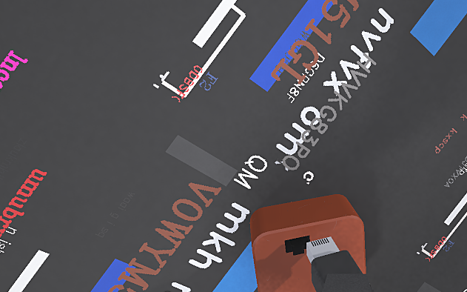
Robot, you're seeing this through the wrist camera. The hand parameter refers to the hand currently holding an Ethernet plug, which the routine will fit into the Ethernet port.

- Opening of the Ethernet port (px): x=297, y=244
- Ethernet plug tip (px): x=318, y=245
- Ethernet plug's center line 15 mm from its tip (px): x=330, y=266
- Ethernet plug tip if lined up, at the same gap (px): x=301, y=256
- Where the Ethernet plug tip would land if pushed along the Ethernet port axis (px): x=314, y=234

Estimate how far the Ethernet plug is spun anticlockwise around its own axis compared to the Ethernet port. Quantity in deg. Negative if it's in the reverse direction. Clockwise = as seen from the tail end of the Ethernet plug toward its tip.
-2

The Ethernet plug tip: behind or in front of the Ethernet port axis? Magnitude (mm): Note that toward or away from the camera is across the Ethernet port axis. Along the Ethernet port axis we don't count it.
In front, 1.8 mm

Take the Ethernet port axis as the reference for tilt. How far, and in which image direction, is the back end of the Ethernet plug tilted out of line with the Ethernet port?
5° to the right

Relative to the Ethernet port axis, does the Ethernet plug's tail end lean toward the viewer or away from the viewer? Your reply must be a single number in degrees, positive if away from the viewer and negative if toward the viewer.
5

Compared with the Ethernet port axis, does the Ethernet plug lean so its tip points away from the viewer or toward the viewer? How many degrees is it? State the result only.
Toward, 5°

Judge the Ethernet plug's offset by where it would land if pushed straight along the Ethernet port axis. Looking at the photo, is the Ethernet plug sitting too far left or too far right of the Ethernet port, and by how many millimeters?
Too far right, 8.8 mm
